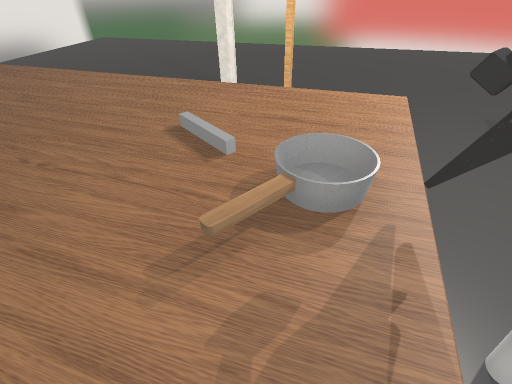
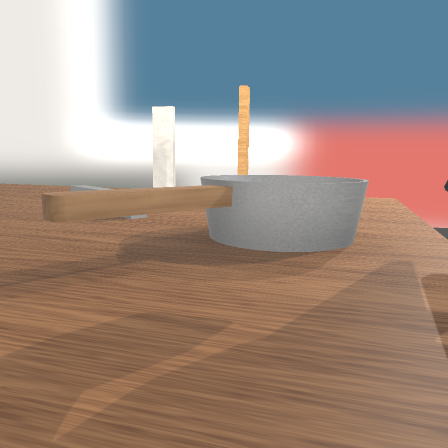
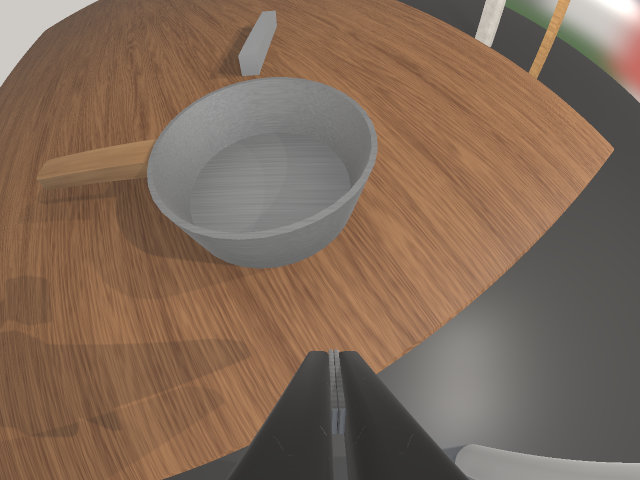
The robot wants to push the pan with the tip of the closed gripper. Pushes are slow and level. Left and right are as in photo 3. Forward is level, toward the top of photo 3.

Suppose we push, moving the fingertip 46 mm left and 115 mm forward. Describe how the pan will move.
It slides along with almost no turn.

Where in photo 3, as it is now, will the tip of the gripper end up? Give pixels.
(249, 147)

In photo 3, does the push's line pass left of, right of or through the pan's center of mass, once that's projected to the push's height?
Through it
